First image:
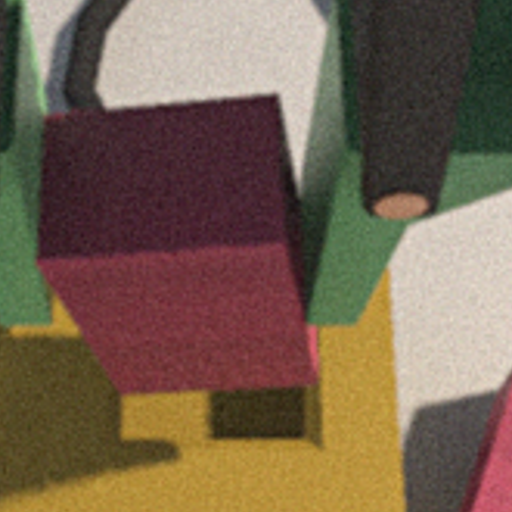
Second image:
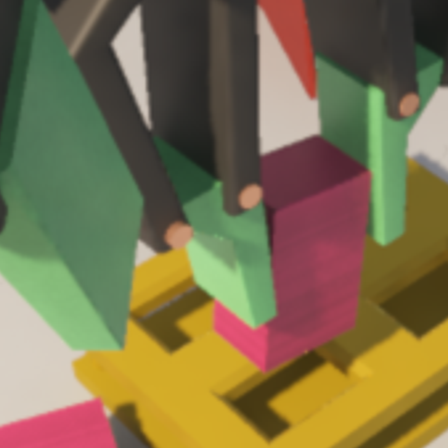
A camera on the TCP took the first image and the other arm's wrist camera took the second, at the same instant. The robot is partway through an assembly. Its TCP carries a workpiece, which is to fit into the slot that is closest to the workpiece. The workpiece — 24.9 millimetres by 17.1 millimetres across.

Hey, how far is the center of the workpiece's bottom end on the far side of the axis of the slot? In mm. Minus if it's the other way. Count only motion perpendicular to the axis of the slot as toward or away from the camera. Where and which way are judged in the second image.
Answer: 0

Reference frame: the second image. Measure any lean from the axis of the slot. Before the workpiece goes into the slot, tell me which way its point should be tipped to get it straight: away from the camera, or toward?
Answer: Away

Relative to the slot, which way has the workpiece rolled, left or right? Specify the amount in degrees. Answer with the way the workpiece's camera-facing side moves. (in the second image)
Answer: right, 1°

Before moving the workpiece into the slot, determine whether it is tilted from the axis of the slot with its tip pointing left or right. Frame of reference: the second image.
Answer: left

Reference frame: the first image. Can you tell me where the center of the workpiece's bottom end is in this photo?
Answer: [218, 327]

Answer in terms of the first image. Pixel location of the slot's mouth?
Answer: [214, 372]

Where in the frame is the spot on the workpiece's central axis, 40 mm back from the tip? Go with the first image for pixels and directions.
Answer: [160, 181]

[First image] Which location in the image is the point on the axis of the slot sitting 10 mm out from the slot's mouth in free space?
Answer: [215, 347]

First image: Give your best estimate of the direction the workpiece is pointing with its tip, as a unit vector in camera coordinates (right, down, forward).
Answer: [0.17, 0.42, 0.89]

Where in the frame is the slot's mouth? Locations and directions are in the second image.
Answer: [291, 380]

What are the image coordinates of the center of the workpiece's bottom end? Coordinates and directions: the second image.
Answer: [284, 329]

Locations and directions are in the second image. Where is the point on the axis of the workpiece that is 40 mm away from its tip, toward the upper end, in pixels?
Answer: [296, 175]

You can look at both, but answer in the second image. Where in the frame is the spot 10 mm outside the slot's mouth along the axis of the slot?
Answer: [288, 350]

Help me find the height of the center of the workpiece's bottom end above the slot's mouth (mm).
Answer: 17 mm

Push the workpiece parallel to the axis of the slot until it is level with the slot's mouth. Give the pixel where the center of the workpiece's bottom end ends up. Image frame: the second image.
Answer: [290, 381]

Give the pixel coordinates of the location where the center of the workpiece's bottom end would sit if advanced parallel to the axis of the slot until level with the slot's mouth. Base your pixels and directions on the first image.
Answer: [215, 372]
